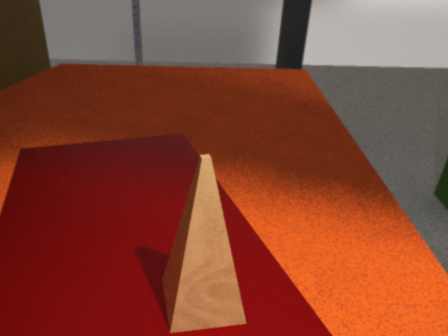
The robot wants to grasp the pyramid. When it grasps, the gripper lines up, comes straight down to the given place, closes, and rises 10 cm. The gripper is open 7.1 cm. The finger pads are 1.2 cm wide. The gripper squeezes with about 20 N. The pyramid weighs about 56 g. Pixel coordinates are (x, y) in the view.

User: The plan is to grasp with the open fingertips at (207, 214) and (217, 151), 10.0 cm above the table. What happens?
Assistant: It's held firmly, and lifts cleanly.
